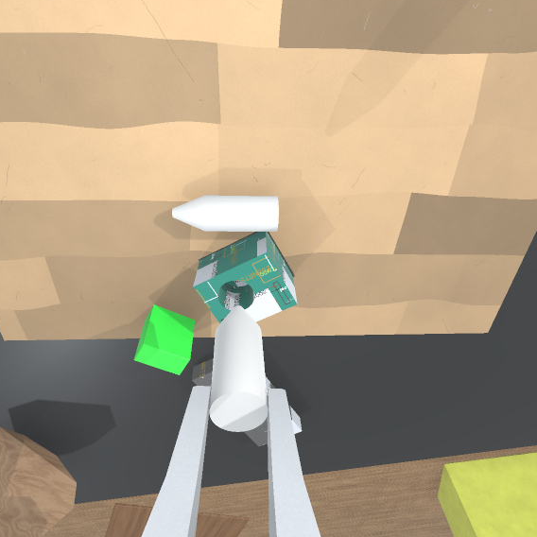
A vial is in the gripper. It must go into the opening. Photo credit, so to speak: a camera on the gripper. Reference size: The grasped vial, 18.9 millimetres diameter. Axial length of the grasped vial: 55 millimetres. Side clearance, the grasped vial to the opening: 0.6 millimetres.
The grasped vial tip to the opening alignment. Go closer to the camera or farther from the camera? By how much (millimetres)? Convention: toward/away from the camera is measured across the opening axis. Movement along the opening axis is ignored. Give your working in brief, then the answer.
Tip at (238, 310), opening at (236, 296)
Gap along the axis ≈ 34.4 mm
Pushed straight in, it lands at (240, 270)
Its miss has a component of 25.8 px closer to the camera
Scale that way ≈ 1.58 px/mm
Offset = 25.8 / 1.58 = 16.3 mm
So: farther, 16.3 mm
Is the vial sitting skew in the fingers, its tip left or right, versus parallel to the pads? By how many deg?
left, 2°
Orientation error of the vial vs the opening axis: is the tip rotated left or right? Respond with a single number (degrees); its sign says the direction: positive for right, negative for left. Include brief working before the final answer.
Tip at (238, 310)
50 mm back along its center line: (238, 399)
If it were straight, that would be at (232, 399)
The difference has a component of 6.2 px right
At about 3.0 px/mm, that's 6.2 / 3.0 = 2.1 mm
Its rear end leans asin(2.1 / 50) = 2° that way, so its tip points left
So: -2
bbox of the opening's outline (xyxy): [217, 280, 254, 311]
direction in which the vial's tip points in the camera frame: [-0.05, -0.48, 0.87]
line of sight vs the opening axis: 34°
